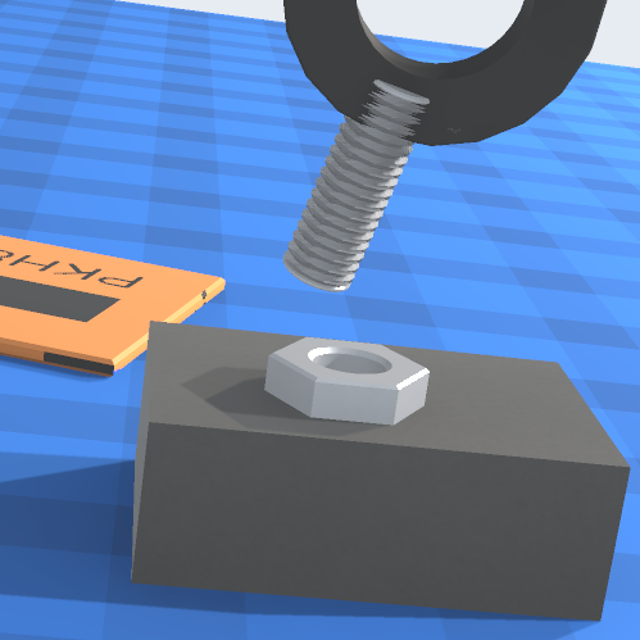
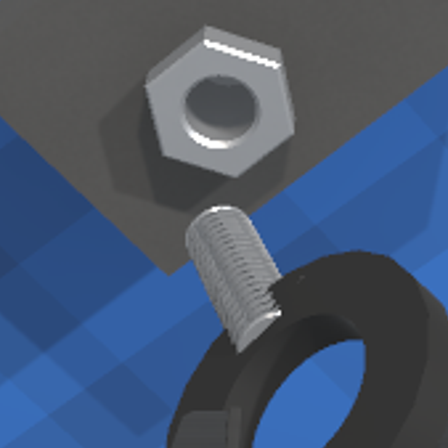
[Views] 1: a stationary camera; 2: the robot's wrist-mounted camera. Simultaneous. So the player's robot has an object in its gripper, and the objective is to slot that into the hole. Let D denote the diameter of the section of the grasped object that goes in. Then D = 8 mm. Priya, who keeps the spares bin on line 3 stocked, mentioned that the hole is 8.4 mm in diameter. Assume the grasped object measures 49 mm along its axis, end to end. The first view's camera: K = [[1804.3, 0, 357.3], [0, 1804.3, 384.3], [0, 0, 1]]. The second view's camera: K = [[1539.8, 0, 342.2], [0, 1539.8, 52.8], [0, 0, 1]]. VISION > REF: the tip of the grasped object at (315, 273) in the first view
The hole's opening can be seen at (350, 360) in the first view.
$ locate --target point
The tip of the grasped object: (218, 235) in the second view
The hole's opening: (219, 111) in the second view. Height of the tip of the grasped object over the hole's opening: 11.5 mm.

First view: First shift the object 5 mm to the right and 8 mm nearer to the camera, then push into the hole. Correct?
No. That move goes the wrong way. Tilt the object's tail end 15° to the left and 9° further from the camera, pivoting on its leading end. Shift the object 5 mm to the right and 8 mm further from the camera. Then slide it straight in.
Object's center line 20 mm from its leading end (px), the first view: (390, 106)
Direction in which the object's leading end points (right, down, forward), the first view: [-0.38, 0.82, 0.43]
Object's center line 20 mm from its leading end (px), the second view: (267, 331)
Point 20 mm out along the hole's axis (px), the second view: (208, 196)
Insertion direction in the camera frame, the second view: [-0.01, -0.41, 0.91]
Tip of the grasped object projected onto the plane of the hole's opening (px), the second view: (224, 185)
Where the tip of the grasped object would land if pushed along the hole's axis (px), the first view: (301, 376)

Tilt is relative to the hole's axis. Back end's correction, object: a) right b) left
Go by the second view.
b

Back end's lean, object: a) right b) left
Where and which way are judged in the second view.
a

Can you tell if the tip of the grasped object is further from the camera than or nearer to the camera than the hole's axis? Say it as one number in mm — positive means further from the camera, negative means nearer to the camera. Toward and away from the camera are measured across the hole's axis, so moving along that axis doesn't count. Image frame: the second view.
10

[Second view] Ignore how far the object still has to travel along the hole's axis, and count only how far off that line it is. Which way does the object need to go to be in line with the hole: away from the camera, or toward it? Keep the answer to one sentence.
It needs to go toward the camera.
